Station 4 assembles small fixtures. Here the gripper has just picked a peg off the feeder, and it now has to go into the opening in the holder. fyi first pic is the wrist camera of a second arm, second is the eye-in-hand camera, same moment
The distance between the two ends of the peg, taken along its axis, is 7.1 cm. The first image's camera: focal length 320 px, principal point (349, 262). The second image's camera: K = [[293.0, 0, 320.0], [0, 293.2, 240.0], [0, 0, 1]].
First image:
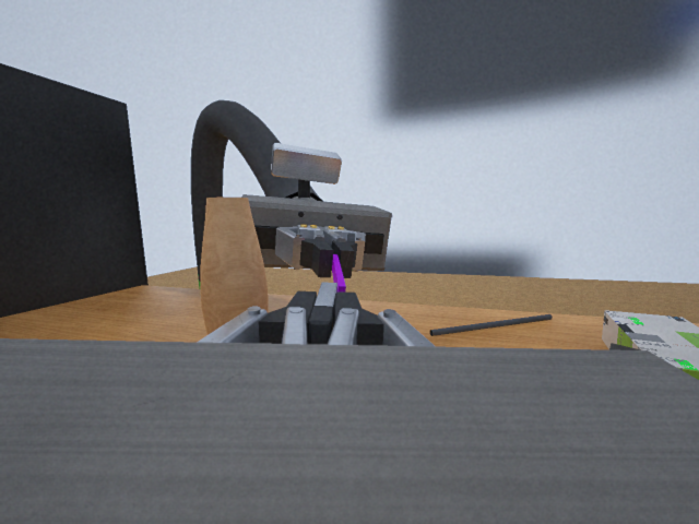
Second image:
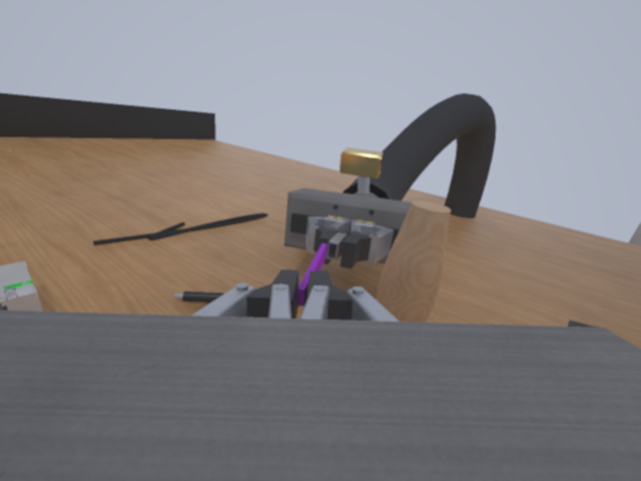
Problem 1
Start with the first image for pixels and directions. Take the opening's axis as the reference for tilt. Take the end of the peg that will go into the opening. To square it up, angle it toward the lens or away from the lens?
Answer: Away from the lens
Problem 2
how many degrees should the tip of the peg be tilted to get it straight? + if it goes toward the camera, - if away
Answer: -3°
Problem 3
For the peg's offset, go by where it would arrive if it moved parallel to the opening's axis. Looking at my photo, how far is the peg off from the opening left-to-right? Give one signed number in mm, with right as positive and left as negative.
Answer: +6 mm
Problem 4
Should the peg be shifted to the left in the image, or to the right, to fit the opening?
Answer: It should be shifted to the left.
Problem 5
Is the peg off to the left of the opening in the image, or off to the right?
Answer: It's off to the right.
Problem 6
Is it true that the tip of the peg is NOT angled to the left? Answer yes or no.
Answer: yes
